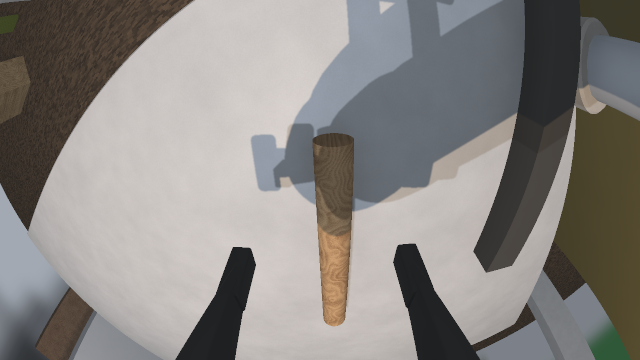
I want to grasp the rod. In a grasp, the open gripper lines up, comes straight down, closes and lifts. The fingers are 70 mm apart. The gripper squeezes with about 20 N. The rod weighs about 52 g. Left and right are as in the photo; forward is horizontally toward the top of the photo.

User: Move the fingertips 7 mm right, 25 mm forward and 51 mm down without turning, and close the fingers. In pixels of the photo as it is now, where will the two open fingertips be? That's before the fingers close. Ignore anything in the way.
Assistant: (276, 166) and (390, 163)

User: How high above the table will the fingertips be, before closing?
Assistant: 11 mm

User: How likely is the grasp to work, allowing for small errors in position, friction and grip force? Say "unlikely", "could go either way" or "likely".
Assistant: likely

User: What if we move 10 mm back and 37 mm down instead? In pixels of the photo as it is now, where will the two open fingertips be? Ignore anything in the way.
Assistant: (268, 225) and (378, 222)

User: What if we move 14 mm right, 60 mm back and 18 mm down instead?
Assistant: (294, 294) and (391, 290)

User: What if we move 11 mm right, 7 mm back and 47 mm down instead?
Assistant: (287, 212) and (391, 209)

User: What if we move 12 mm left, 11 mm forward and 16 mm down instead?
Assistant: (235, 218) and (369, 217)

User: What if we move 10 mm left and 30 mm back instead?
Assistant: (247, 289) and (367, 289)

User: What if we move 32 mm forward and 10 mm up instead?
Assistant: (234, 218) and (416, 214)

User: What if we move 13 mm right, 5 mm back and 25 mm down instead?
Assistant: (286, 232) and (404, 228)
